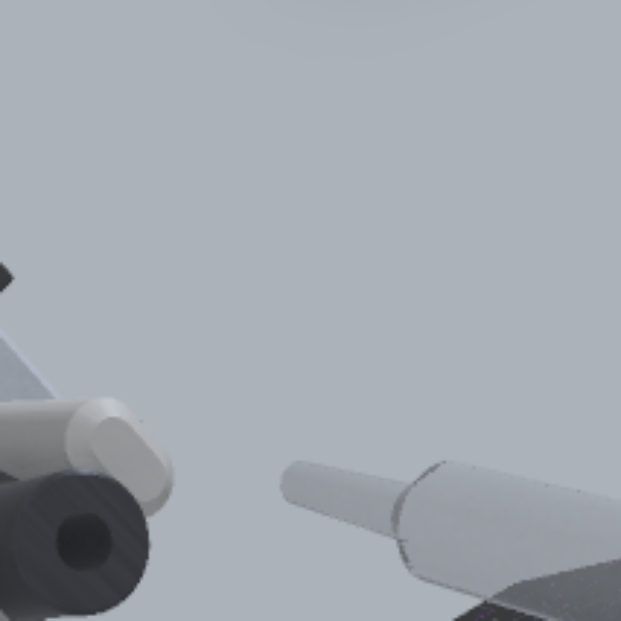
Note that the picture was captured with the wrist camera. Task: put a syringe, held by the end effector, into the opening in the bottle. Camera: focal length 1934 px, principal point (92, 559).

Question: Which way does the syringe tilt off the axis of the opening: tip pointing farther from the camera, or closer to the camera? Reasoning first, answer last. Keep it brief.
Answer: Tip at (297, 482)
30 mm back along its center line: (602, 565)
If it were straight, that would be at (525, 442)
The difference has a component of 75.7 px farther from the camera
At about 12.66 px/mm, that's 75.7 / 12.66 = 6.0 mm
Its back end leans asin(6.0 / 30) = 12° that way, so its tip points closer to the camera
Final answer: closer

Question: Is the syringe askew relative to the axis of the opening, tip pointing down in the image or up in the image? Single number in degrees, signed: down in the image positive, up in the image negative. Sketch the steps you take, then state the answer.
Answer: Tip at (297, 482)
30 mm back along its center line: (602, 565)
If it were straight, that would be at (525, 442)
The difference has a component of 135.8 px down in the image
At about 15.36 px/mm, that's 135.8 / 15.36 = 8.8 mm
Its back end leans asin(8.8 / 30) = 17° that way, so its tip points up in the image
Final answer: -17

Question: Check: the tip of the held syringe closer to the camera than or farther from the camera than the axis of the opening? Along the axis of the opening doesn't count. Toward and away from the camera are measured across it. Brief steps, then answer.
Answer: Tip at (297, 482), opening at (84, 541)
Gap along the axis ≈ 3.2 mm
Pushed straight in, it lands at (277, 485)
Its miss has a component of 199.8 px farther from the camera
Scale that way ≈ 11.54 px/mm
Offset = 199.8 / 11.54 = 17.3 mm
Final answer: farther

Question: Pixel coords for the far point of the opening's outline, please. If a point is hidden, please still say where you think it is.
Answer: (111, 537)

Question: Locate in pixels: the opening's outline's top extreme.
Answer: (79, 511)

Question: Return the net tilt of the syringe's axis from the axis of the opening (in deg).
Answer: 21
